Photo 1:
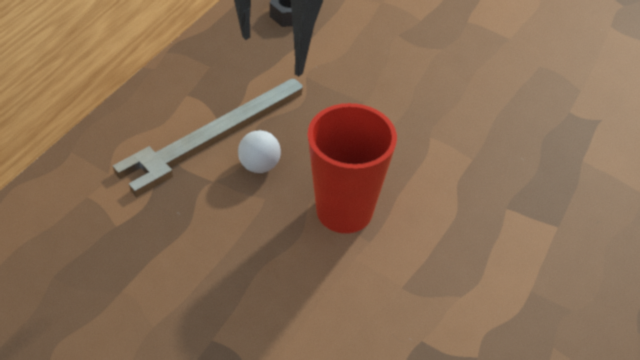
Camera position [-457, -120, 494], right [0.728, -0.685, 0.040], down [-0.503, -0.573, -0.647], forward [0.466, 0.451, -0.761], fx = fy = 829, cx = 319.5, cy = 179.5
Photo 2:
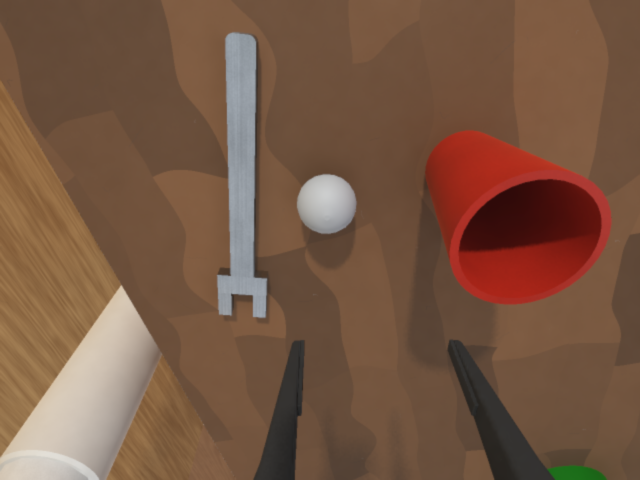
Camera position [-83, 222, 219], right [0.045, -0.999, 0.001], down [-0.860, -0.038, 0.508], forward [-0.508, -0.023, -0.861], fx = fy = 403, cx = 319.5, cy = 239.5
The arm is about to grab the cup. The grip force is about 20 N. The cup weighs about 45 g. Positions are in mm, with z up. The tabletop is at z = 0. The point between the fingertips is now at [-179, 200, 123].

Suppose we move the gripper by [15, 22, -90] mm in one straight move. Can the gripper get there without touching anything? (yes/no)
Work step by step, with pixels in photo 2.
Path of the gripper's tip: [376, 344] to [314, 188]
Height above the table: 123 mm to 33 mm
Nothing is in the way.
Answer: yes
